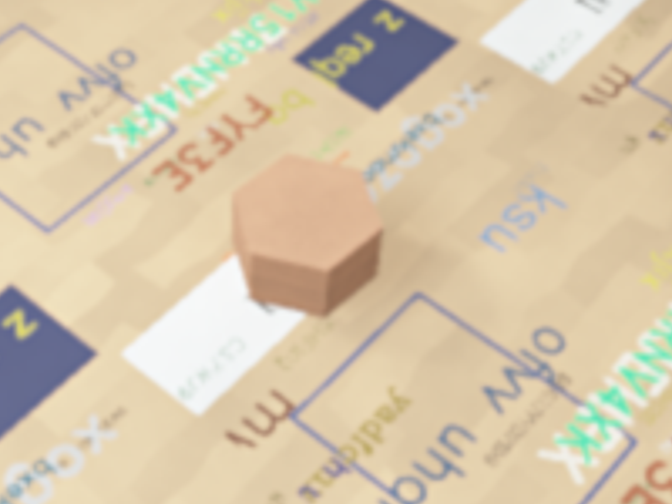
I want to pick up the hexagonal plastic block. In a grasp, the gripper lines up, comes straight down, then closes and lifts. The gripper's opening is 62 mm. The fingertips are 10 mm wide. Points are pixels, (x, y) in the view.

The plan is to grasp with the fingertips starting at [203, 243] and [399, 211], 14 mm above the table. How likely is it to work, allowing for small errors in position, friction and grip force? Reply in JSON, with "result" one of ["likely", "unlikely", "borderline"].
{"result": "likely"}
